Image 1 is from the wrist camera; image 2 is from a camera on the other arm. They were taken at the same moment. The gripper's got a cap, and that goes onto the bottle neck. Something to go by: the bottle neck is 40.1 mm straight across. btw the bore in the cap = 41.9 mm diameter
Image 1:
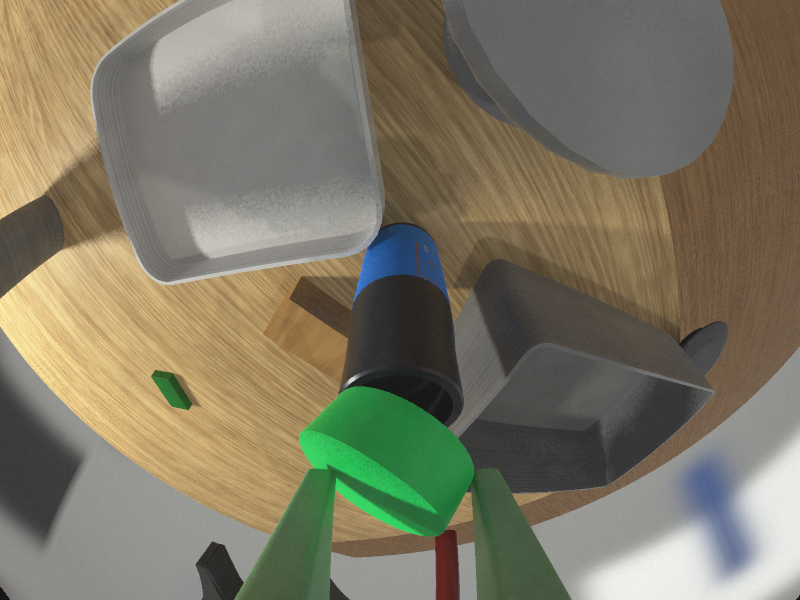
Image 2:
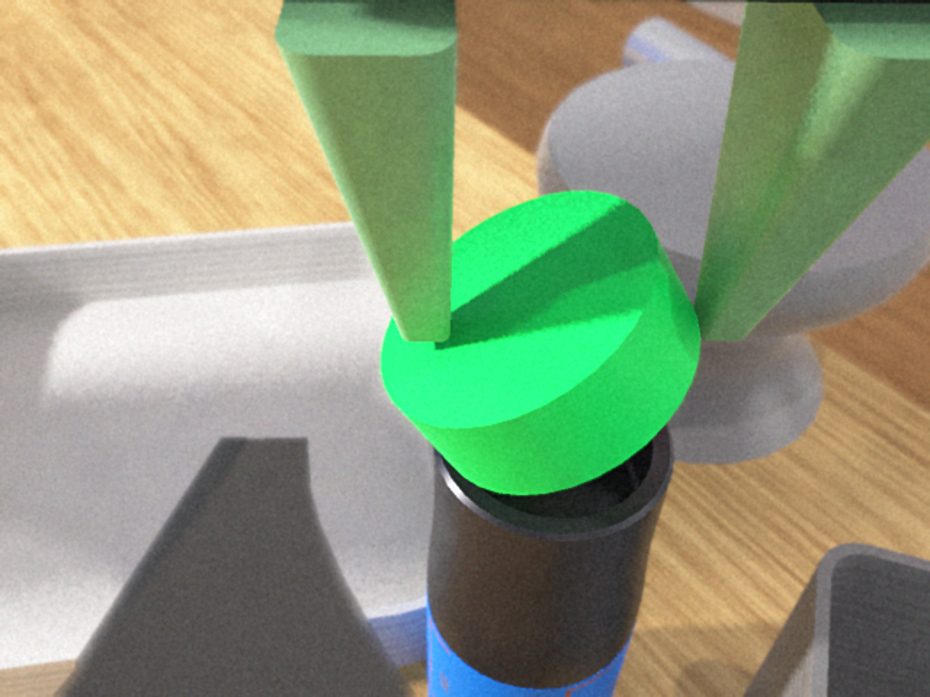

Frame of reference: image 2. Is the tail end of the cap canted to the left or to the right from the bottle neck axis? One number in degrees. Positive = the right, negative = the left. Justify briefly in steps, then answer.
Leading end at x=560, y=371
10 mm back along its center line: x=532, y=331
If it were straight, that would be at x=567, y=324
The difference has a component of 34.0 px to the left
At about 6.75 px/mm, that's 34.0 / 6.75 = 5.0 mm
Its tail end leans asin(5.0 / 10) = 30° that way, so its leading end points to the right
=> -30
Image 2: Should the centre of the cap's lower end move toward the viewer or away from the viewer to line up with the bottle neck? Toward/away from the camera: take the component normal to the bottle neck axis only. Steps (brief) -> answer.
Image 2: leading end at x=560, y=371, bottle neck at x=553, y=435
Image 1: leading end at x=400, y=445, bottle neck at x=400, y=410
Let g be the gap along the axis, d the offset away from image 2's camera, and s the offset to the right in image 2
s ≈ -0.3 mm
In image 2 it looks 10.0 mm out along the axis: 0.65 g + 0.76 d = 10.0
In image 1 it looks 10.2 mm out along the axis: 0.81 g - 0.58 d + 0.12 s = 10.2
Solving: g = 13.7 mm, d = 1.5 mm
=> toward
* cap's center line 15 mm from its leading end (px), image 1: x=370, y=484
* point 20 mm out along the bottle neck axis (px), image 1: x=400, y=466
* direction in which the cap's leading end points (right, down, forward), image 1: [0.51, -0.44, 0.74]
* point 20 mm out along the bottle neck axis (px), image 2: x=566, y=350
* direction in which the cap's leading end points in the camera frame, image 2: [0.49, 0.62, 0.61]
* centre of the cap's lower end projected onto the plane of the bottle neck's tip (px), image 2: x=552, y=428
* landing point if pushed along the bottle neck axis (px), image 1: x=400, y=407
